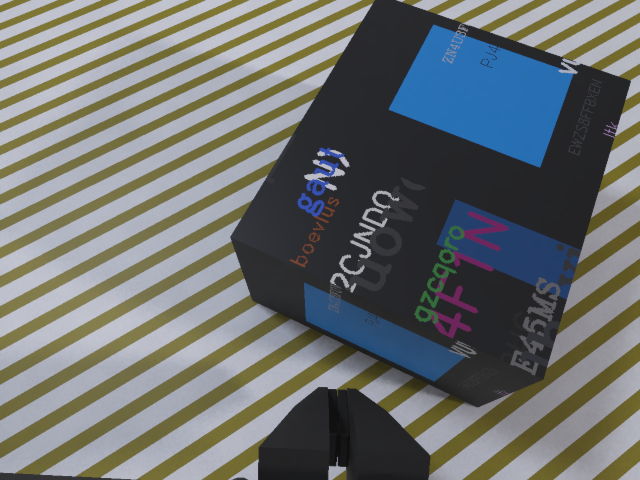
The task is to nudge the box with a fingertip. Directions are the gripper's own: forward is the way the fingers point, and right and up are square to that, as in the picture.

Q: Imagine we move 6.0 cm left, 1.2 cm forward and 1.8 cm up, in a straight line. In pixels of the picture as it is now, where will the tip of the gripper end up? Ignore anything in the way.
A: (130, 315)

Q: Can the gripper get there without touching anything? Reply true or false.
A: true
